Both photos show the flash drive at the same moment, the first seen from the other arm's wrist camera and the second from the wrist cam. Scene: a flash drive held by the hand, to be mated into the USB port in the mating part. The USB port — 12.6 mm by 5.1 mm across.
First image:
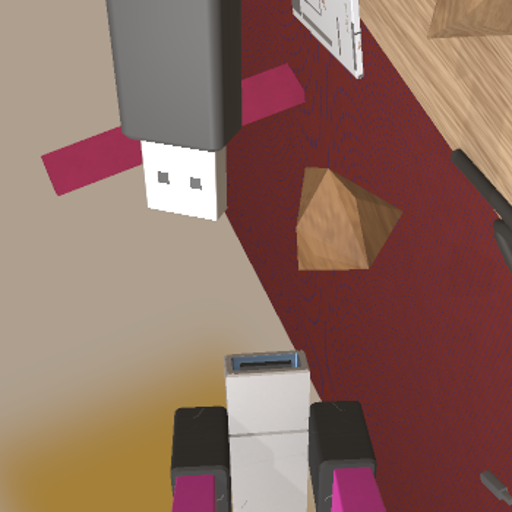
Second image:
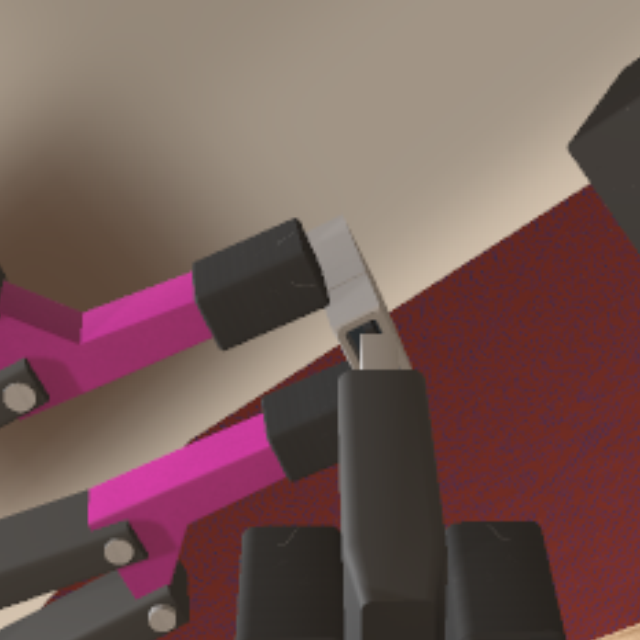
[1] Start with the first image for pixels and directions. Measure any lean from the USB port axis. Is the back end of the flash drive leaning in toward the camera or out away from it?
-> toward

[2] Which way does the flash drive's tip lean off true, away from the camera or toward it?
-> Away

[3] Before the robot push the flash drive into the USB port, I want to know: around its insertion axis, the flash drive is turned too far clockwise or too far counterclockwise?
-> Too far clockwise

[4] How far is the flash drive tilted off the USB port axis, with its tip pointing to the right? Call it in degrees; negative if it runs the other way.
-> -1

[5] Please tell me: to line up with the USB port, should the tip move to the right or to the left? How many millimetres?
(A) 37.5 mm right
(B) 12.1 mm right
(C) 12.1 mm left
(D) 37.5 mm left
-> B

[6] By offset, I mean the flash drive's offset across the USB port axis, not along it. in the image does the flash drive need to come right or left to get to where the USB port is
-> right

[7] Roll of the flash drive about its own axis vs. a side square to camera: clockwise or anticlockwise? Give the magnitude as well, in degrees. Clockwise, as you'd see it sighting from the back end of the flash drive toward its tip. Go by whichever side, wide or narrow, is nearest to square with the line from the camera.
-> 25° clockwise
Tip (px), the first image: [187, 209]
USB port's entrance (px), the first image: [266, 362]
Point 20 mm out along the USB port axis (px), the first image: [264, 258]
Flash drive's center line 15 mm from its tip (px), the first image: [181, 112]
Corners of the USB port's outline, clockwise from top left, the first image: [231, 357], [298, 353], [301, 367], [232, 371]
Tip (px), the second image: [377, 376]
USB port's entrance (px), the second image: [377, 361]
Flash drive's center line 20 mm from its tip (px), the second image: [384, 464]
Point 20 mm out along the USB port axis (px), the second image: [400, 423]
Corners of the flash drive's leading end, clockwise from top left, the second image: [359, 333], [396, 332], [395, 417], [359, 418]
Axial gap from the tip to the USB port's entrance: 28.7 mm
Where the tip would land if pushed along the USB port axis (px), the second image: [346, 289]
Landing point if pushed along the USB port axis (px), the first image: [199, 364]

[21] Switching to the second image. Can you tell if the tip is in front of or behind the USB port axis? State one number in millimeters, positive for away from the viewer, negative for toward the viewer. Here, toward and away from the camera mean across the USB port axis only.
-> -12.1

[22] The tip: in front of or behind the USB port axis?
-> In front
